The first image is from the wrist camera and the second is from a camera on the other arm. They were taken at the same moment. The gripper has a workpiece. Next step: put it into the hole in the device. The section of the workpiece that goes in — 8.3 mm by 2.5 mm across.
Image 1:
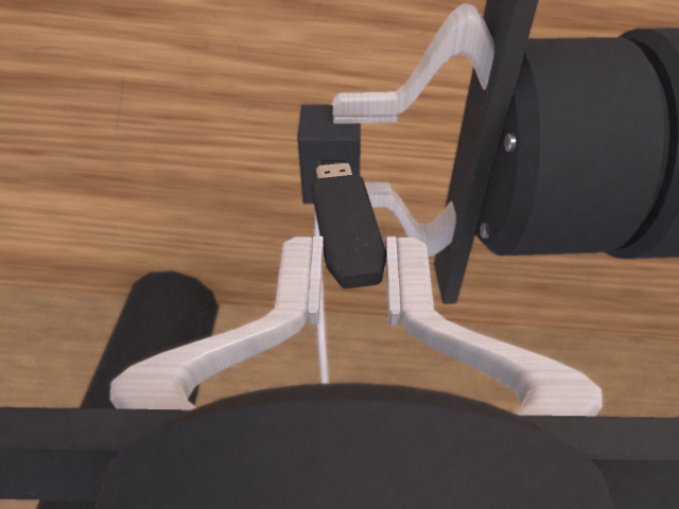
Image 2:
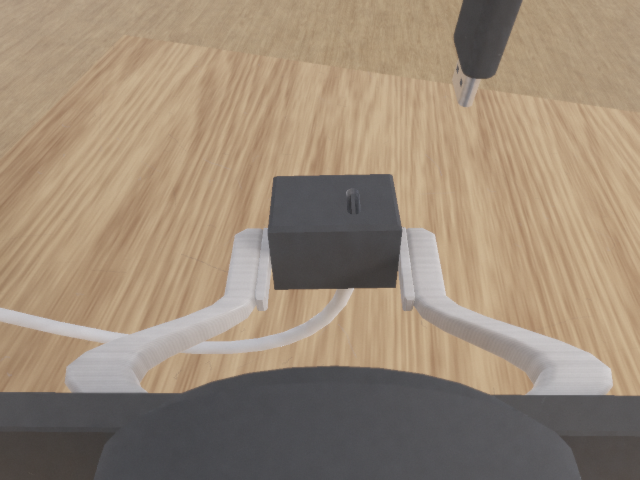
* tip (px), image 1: (333, 167)
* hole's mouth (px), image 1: (332, 163)
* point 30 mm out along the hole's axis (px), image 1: (329, 235)
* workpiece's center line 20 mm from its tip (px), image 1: (346, 220)
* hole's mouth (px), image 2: (353, 201)
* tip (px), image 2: (461, 92)
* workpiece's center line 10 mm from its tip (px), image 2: (478, 39)
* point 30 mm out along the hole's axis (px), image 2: (357, 59)
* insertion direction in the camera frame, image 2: [0.02, 0.73, 0.68]
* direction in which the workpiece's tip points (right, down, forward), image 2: [-0.04, 0.60, 0.80]
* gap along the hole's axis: 24.2 mm
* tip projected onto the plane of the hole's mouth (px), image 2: (442, 203)
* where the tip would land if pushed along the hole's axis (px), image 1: (335, 112)
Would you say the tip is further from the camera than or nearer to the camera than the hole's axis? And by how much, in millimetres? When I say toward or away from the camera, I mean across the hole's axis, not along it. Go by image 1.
18.0 mm nearer
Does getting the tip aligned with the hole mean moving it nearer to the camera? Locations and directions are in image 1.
no
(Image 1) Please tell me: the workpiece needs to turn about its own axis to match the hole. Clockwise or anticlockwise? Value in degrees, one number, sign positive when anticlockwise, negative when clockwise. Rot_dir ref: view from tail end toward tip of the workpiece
0
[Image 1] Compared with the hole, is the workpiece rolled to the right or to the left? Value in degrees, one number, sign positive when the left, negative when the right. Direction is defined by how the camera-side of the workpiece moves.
0
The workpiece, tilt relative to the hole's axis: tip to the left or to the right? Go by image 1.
left
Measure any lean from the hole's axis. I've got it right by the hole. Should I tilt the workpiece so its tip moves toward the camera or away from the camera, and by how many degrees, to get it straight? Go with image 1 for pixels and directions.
Tip toward the camera, 4°
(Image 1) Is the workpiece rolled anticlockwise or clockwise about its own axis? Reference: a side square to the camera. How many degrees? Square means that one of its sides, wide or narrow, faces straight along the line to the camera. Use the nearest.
10 deg clockwise
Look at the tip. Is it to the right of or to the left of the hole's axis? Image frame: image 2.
right
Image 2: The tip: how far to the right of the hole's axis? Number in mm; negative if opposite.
+17.9
